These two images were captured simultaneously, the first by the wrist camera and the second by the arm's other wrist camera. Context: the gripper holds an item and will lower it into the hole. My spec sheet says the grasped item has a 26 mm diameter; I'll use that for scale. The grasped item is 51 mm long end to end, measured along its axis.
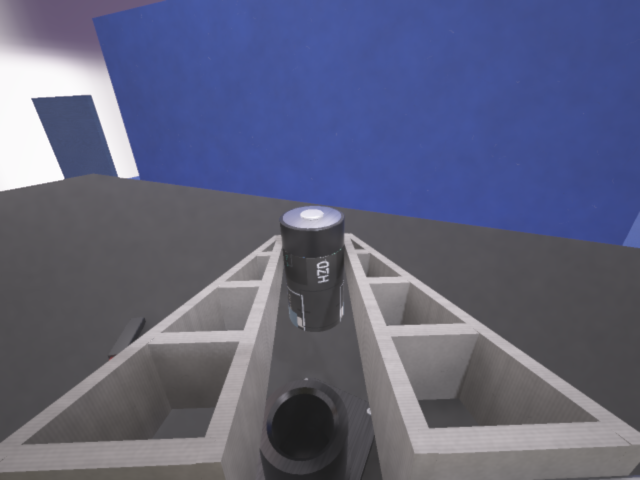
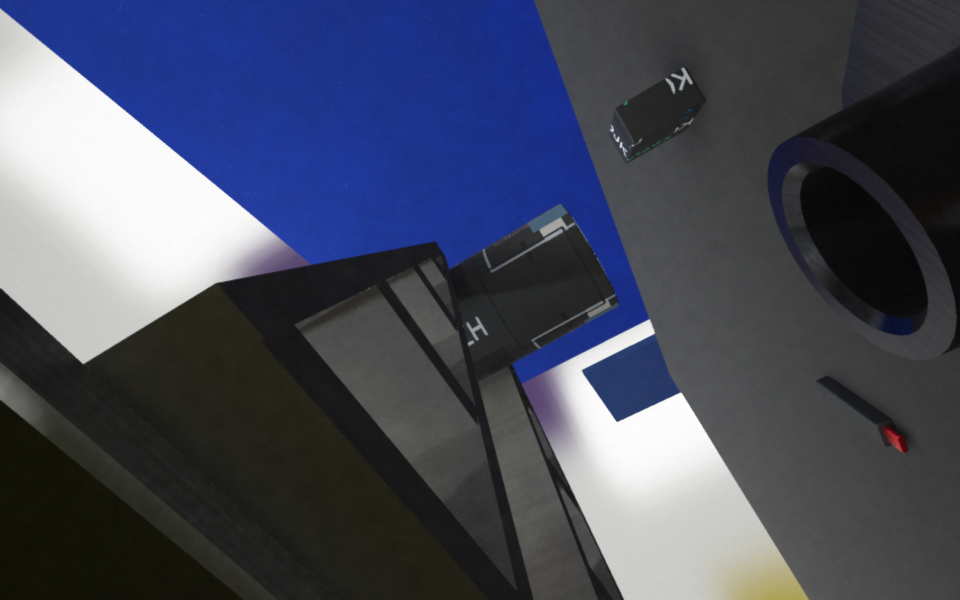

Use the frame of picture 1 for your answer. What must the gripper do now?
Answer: Move the item 8.5 mm left and 29.4 mm to the near side. Then push it straight in.
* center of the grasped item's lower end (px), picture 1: [316, 312]
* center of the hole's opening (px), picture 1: [302, 419]
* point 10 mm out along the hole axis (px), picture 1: [301, 405]
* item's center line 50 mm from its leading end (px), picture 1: [312, 216]
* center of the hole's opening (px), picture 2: [844, 249]
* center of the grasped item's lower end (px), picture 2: [590, 253]
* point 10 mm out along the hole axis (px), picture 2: [784, 278]
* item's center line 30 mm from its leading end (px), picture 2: [474, 319]
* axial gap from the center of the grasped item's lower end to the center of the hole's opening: 34.2 mm
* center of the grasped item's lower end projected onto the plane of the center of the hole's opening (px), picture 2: [737, 174]
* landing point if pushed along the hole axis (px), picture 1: [317, 362]
